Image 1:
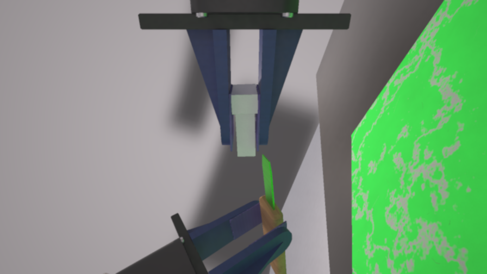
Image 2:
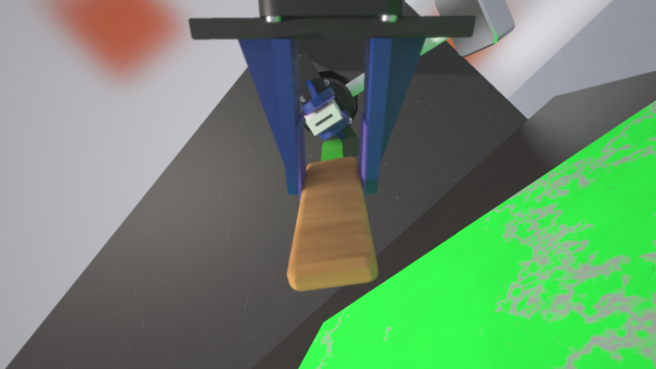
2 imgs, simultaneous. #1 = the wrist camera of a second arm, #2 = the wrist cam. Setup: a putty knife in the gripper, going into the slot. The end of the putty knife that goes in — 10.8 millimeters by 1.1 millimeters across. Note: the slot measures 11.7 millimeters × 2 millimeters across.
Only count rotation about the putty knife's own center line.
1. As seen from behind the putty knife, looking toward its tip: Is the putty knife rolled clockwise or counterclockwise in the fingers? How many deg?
10° counterclockwise
